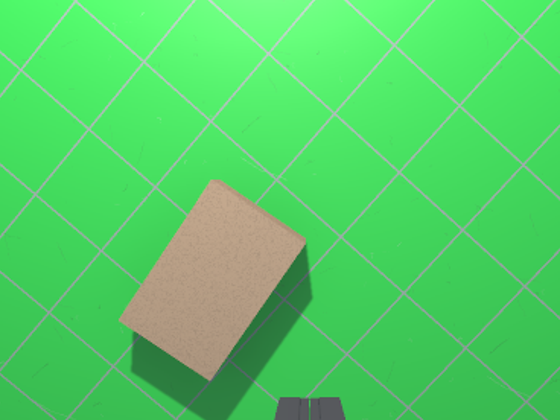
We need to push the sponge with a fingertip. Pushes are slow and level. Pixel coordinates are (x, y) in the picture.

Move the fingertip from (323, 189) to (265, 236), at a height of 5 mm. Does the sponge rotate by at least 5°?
No
